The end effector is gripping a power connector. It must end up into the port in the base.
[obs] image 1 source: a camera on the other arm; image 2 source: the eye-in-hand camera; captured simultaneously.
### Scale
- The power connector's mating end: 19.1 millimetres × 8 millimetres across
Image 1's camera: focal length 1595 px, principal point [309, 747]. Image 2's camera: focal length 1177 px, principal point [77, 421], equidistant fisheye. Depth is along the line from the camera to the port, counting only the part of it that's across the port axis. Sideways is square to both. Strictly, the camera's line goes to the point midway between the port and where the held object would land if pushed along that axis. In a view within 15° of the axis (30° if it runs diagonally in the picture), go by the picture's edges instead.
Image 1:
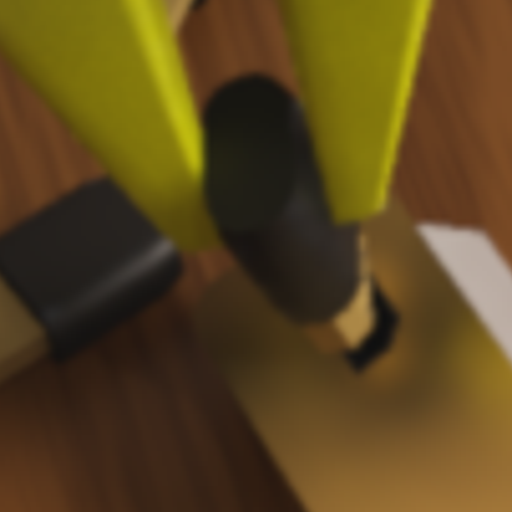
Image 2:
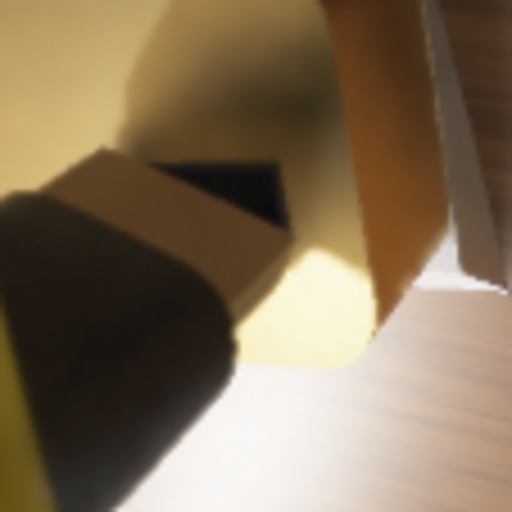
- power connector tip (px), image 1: [343, 289]
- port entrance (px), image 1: [349, 301]
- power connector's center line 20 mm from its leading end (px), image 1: [300, 227]
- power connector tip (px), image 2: [189, 226]
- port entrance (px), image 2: [179, 216]
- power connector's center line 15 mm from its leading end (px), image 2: [98, 303]
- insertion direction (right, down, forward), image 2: [0.54, -0.51, 0.67]
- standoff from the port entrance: 0.1 cm
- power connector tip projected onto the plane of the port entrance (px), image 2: [195, 221]
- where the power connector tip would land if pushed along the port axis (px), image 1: [346, 292]
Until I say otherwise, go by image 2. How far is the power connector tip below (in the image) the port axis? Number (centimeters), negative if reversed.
+0.1
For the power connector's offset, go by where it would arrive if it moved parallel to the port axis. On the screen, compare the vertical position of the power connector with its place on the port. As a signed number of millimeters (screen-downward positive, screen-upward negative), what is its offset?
+1 mm
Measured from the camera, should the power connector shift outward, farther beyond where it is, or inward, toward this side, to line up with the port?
Outward
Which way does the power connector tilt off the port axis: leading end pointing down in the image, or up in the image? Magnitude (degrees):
0°
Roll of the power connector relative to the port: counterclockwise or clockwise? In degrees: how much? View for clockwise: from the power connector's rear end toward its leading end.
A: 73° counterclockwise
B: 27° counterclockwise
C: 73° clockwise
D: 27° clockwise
D
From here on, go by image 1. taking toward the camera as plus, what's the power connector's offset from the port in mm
-2 mm
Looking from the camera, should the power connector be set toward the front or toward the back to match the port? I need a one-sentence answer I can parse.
It should be set toward the front.
